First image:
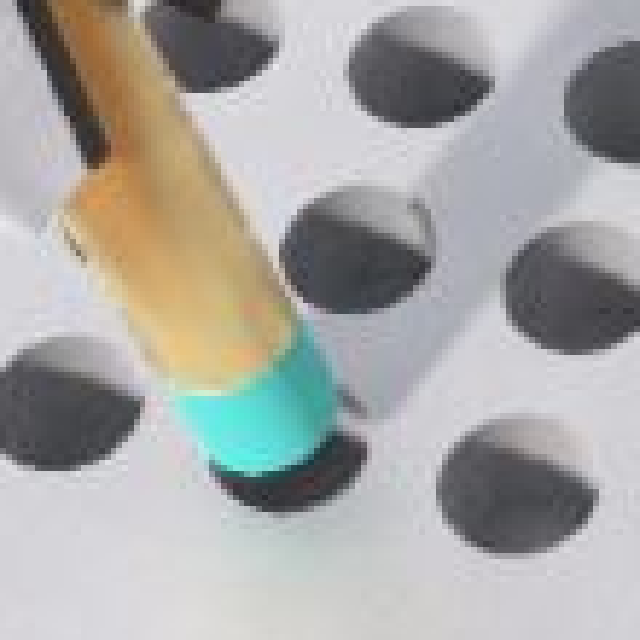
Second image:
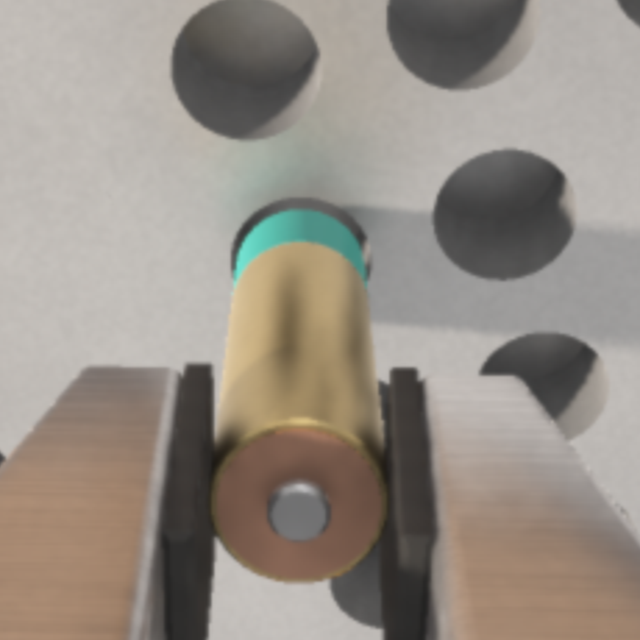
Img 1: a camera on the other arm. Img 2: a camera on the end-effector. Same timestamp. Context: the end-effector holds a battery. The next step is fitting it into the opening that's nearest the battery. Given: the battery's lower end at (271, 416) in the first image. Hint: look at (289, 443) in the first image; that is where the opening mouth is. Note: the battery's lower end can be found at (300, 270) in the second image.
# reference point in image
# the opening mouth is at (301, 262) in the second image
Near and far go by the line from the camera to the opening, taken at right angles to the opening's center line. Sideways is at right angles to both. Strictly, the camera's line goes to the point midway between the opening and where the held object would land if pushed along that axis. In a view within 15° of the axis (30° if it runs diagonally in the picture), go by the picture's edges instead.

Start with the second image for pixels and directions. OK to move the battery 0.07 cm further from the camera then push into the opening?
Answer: Not yet. Swing the battery's tail end 9° further from the camera, pivoting on its tip. Then make that move, and guide it straight in.
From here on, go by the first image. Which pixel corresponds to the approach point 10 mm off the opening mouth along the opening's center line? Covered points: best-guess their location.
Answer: (257, 363)
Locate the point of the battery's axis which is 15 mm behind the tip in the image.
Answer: (190, 278)
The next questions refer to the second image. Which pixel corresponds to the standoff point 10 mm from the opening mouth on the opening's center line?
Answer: (299, 319)
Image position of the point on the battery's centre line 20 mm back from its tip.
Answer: (300, 357)
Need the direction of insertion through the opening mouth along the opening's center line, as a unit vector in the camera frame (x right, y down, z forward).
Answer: [0.01, -0.53, 0.85]
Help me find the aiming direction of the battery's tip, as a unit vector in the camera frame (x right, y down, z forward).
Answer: [0.00, -0.39, 0.92]
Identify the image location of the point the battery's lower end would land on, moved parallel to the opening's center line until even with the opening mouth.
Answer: (301, 254)
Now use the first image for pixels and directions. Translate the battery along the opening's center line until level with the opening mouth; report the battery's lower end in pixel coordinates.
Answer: (281, 439)
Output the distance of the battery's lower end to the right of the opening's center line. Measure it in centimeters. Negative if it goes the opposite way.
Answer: -0.05
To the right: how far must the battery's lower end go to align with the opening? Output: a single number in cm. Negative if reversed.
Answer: 0.05
